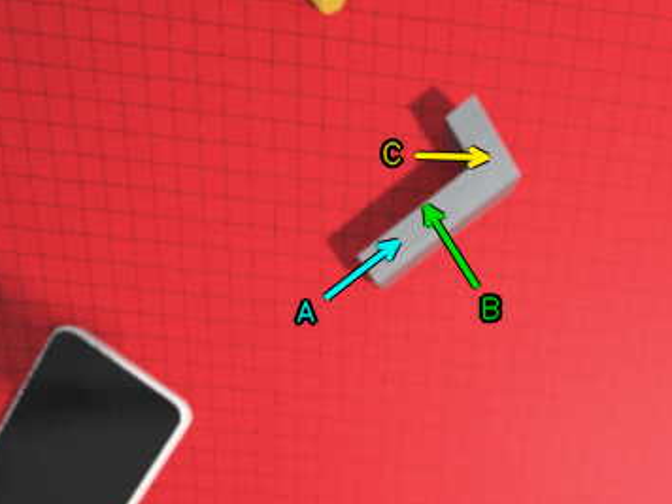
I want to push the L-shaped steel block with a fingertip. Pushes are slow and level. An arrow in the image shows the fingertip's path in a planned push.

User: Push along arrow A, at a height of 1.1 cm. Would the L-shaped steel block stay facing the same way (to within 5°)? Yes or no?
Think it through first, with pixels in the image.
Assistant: The push goes from [326, 296] to [396, 242].
In the image, it goes mostly right.
The center of mass is at [444, 205].
The push's line passes through the center of mass.
Pushing right, through the center of mass, slides it with almost no turn.
Answer: Yes
